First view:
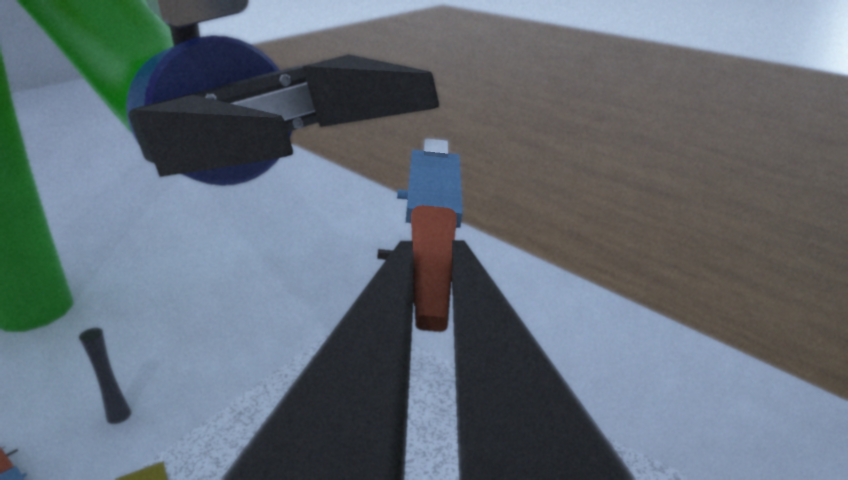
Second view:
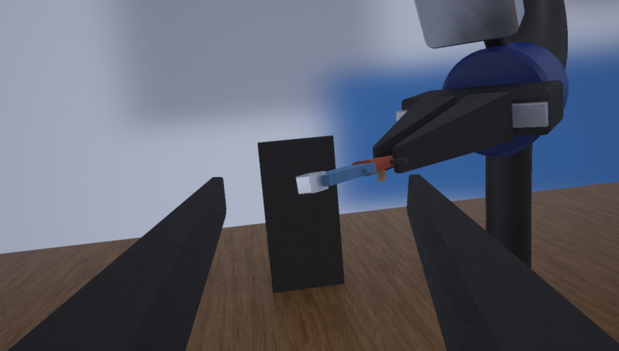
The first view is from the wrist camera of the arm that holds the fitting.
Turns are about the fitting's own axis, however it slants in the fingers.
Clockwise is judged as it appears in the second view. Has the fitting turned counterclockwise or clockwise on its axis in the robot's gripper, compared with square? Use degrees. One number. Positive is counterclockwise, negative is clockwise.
7

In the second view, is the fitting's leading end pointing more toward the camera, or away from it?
Toward
